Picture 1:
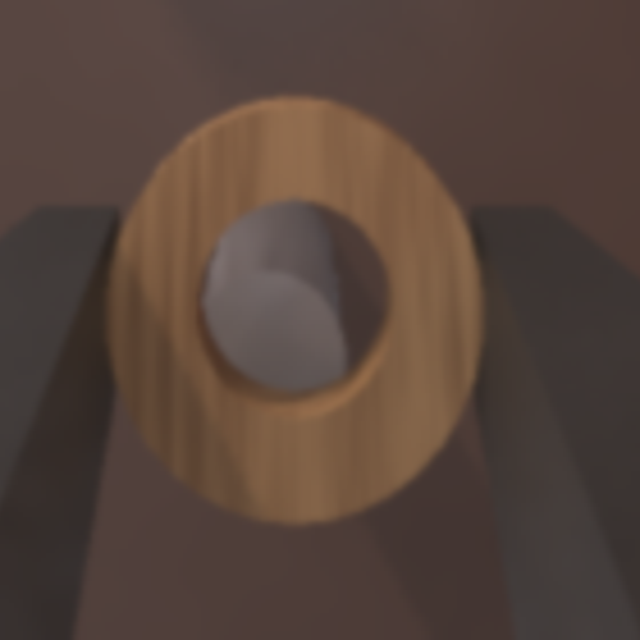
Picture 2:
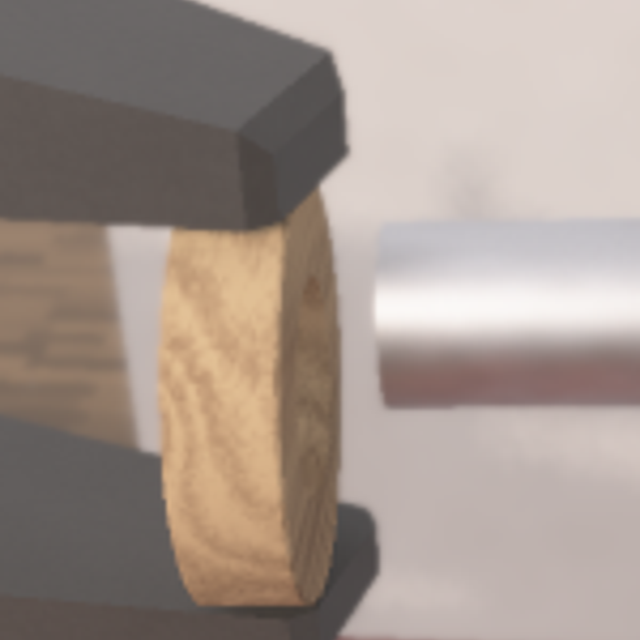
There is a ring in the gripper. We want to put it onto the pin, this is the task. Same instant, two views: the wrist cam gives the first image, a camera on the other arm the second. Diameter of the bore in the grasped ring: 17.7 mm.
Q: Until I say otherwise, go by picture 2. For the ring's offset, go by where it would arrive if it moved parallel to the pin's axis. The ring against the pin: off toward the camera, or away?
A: toward the camera
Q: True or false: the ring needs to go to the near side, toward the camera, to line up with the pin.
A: False
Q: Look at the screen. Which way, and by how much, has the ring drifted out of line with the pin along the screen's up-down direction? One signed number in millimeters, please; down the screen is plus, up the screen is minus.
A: +6 mm
